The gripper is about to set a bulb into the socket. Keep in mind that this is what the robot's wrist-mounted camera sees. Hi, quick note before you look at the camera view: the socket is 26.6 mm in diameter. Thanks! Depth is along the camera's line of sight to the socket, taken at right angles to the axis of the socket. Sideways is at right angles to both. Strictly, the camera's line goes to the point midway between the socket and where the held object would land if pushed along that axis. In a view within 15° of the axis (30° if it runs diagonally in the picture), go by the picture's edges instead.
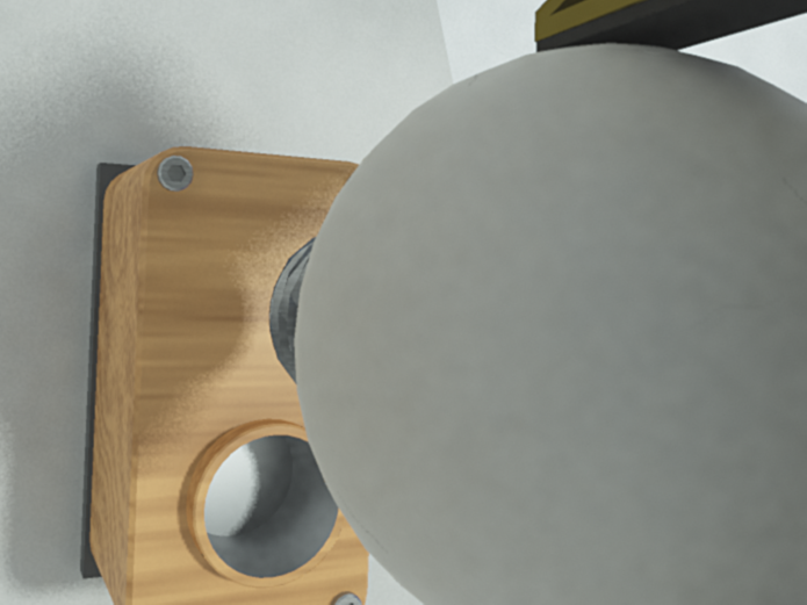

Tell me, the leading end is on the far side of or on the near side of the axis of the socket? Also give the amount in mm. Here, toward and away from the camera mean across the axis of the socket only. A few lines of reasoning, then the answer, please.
Leading end at (348, 316), socket at (274, 506)
Gap along the axis ≈ 35.9 mm
Pushed straight in, it lands at (270, 304)
Its miss has a component of 92.2 px to the near side
Scale that way ≈ 5.0 px/mm
Offset = 92.2 / 5.0 = 18.4 mm
Final answer: 18.4 mm to the near side
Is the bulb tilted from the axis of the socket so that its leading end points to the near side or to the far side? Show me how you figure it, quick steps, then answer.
Leading end at (348, 316)
50 mm back along its center line: (545, 342)
If it were straight, that would be at (564, 350)
The difference has a component of 20.8 px to the near side
At about 8.99 px/mm, that's 20.8 / 8.99 = 2.3 mm
Its rear end leans asin(2.3 / 50) = 3° that way, so its leading end points to the far side
Final answer: far side
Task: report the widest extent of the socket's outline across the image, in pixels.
148
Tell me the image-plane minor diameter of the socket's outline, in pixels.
129
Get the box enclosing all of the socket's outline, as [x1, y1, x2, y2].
[204, 435, 339, 578]
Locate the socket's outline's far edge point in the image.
(331, 531)
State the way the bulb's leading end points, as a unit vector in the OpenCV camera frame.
[-0.36, 0.02, 0.93]
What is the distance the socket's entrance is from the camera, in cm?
16.7 cm
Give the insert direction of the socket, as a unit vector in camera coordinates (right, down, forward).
[-0.40, 0.00, 0.92]
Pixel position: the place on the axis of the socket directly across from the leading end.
(353, 570)
